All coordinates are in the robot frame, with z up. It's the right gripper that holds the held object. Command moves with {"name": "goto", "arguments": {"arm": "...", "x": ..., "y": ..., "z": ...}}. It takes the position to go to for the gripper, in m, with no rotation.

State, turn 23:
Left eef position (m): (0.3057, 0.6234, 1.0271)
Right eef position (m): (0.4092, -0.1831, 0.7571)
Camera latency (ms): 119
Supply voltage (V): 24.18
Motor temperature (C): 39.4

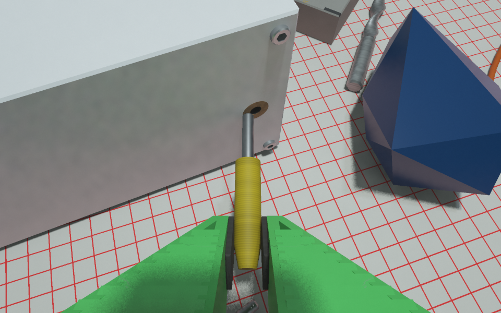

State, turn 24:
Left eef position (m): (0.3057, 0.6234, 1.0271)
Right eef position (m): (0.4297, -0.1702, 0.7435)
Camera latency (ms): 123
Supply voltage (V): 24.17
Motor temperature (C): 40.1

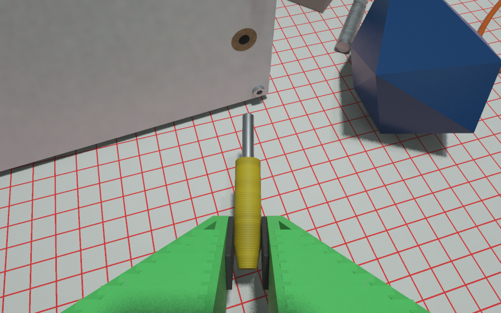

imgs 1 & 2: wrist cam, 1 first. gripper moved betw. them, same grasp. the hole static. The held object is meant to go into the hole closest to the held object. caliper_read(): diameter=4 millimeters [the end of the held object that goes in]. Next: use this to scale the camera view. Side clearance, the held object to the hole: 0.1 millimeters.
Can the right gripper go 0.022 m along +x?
{"name": "goto", "arguments": {"arm": "right", "x": 0.4517, "y": -0.1702, "z": 0.7435}}
